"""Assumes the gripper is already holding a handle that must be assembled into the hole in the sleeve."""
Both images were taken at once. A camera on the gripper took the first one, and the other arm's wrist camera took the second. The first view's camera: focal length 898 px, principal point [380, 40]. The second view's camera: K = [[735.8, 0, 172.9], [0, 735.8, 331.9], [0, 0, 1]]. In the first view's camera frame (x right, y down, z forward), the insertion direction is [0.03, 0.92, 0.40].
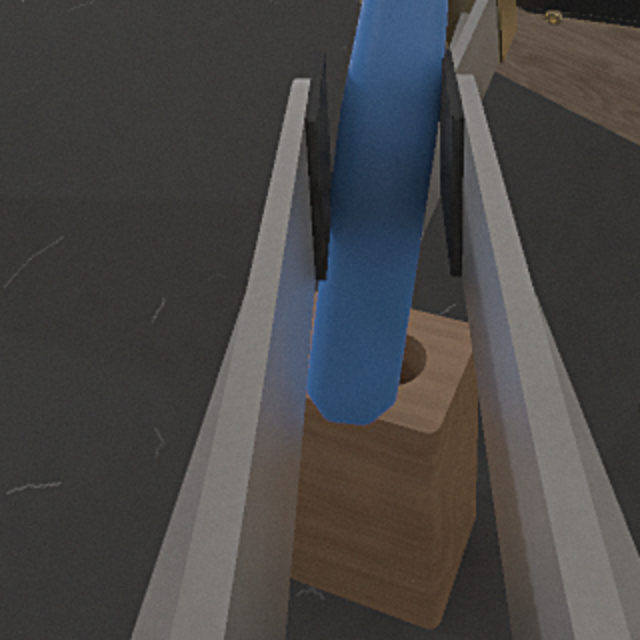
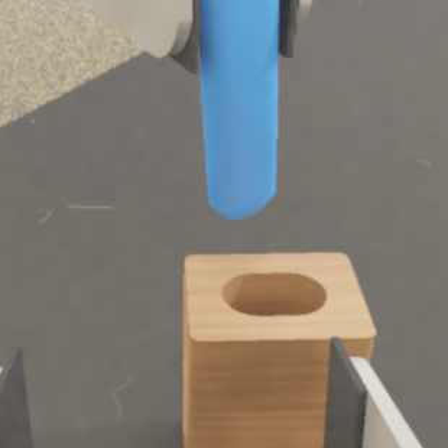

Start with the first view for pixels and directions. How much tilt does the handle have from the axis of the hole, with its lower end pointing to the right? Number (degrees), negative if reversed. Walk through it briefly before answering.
Lower end at [348, 413]
50 mm back along its center line: [390, 112]
If it were straight, that would be at [333, 129]
The difference has a component of 58.2 px to the right
At about 7.35 px/mm, that's 58.2 / 7.35 = 7.9 mm
Its upper end leans asin(7.9 / 50) = 9° that way, so its lower end points to the left
Answer: -9
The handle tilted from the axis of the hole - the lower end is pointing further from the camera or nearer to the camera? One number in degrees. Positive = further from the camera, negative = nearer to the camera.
-7
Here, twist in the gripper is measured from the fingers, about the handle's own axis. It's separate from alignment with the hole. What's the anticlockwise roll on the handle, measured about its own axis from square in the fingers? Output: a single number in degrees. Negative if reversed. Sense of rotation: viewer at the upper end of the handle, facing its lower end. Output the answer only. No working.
+1
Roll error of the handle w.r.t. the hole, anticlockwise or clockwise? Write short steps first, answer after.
Across its lower end, its midline runs from [321, 410] to [375, 416]
Matched to the hole, that would run from [324, 404] to [373, 422]
So it's rolled about 22° anticlockwise
Answer: Anticlockwise
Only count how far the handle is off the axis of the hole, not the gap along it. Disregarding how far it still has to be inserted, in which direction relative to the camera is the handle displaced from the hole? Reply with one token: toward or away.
toward
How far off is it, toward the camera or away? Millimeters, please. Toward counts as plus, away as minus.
+20.0 mm
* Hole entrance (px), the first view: [371, 353]
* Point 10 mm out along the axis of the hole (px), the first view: [370, 308]
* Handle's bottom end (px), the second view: [242, 209]
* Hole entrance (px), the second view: [274, 293]
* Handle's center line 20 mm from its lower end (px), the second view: [240, 126]
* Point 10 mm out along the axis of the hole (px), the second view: [279, 249]
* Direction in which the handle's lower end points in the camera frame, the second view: [0.09, 0.64, 0.77]
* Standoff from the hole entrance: 6.7 mm
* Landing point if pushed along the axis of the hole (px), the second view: [240, 237]
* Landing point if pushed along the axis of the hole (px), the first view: [350, 445]
